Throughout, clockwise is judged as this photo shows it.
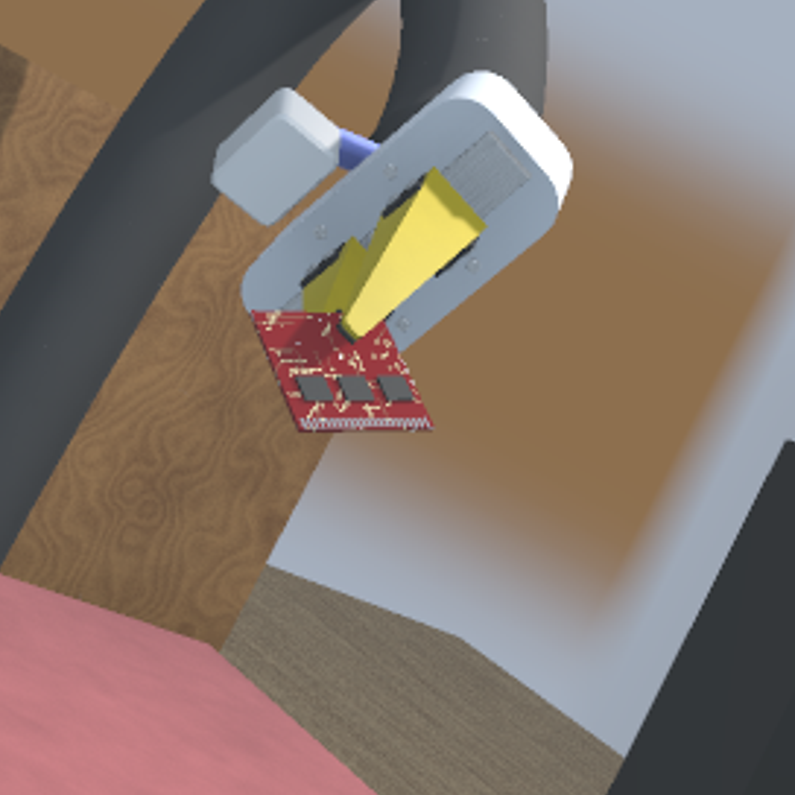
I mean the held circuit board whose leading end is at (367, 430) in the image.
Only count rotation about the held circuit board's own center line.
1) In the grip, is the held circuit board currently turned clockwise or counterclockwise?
Counterclockwise
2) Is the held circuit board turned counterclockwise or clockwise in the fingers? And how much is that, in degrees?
Counterclockwise, 25°
